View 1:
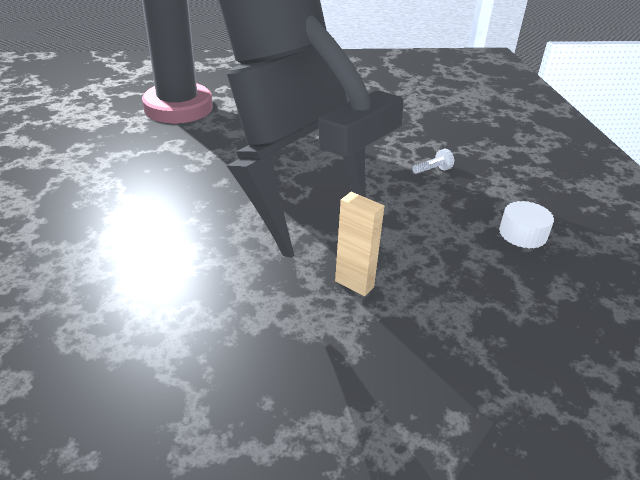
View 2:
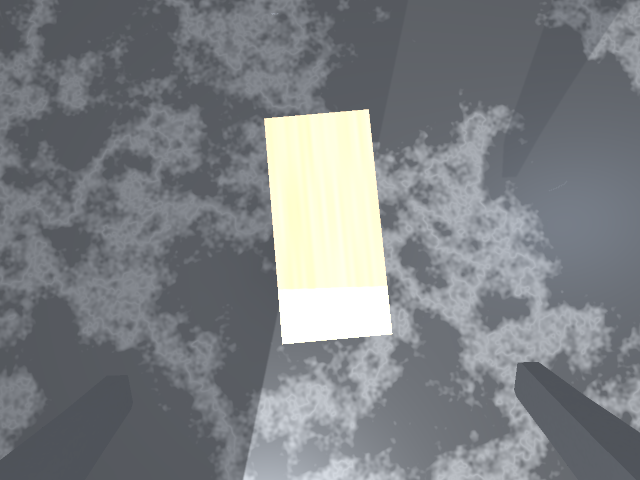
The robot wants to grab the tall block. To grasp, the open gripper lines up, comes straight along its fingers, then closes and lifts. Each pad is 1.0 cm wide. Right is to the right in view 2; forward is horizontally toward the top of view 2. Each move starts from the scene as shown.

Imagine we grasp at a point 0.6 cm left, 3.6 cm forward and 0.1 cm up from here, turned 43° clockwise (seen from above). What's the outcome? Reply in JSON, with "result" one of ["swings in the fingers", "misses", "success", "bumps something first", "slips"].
{"result": "success"}

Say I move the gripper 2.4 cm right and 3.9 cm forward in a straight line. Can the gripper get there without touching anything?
Yes

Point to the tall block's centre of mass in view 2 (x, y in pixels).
(323, 245)
